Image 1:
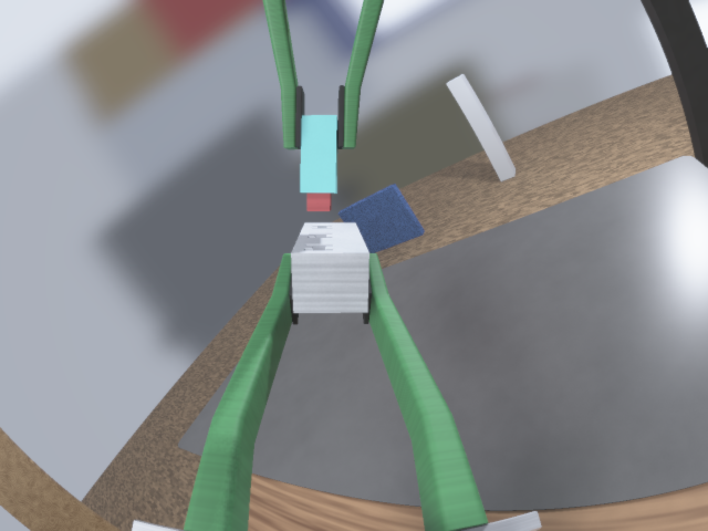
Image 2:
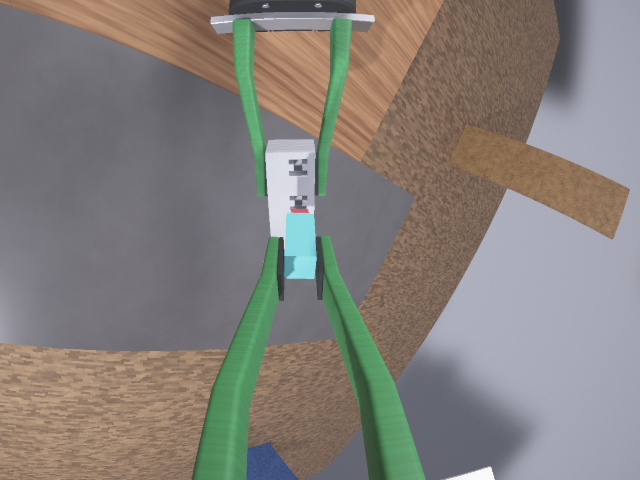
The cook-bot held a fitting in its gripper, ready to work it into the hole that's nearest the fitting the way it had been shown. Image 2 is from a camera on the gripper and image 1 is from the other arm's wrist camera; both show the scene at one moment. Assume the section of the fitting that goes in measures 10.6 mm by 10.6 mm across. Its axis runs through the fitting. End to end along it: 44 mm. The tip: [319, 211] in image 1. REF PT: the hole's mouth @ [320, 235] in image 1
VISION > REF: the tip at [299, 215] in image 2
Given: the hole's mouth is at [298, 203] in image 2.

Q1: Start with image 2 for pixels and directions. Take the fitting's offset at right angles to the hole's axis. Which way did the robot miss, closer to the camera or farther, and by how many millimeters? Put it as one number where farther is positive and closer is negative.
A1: +2 mm

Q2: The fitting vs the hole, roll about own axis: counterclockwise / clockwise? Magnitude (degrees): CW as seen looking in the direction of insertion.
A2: clockwise, 3°

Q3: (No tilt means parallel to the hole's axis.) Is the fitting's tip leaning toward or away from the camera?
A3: It's leaning toward the camera.

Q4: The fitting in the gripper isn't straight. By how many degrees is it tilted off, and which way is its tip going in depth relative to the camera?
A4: 5°, tip toward the camera
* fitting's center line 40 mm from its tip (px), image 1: [320, 128]
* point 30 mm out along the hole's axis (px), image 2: [298, 230]
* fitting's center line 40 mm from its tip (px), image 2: [299, 261]
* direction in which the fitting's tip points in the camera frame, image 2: [-0.05, -0.66, 0.75]
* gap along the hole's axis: 11 mm
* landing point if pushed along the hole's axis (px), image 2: [299, 206]
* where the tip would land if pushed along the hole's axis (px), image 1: [319, 234]
